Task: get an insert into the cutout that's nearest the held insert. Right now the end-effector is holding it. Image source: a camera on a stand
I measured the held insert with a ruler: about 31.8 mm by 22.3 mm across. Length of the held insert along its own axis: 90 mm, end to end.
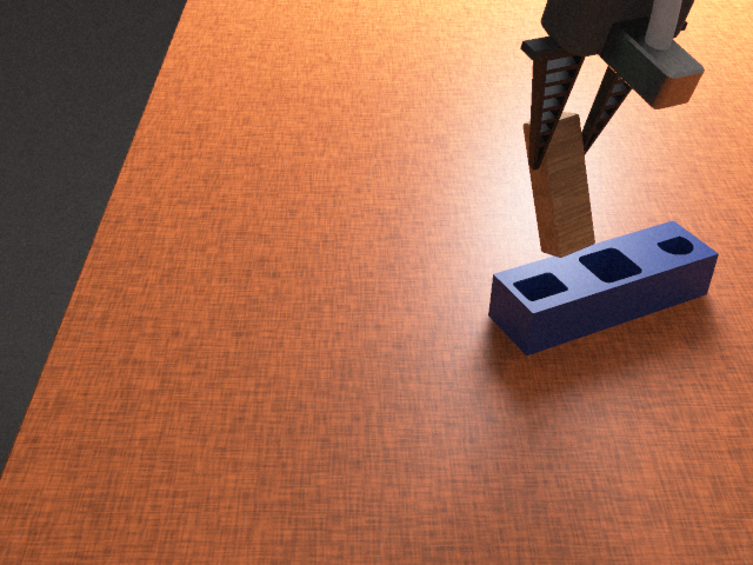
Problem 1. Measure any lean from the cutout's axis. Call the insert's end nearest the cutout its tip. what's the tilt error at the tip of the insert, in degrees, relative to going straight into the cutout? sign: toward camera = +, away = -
+12°
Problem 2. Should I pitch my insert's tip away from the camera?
Yes.
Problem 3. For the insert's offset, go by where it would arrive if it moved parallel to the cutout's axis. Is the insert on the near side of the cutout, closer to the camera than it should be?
No
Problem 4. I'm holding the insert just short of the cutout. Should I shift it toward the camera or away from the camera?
I should shift it toward the camera.
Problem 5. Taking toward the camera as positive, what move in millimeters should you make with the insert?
4 mm
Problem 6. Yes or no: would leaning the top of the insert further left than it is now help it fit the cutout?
no
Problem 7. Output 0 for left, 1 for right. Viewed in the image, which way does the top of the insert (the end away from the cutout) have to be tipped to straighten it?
1
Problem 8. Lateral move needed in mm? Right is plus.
-14 mm
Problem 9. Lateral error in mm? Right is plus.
14 mm
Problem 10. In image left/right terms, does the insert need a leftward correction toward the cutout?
Yes
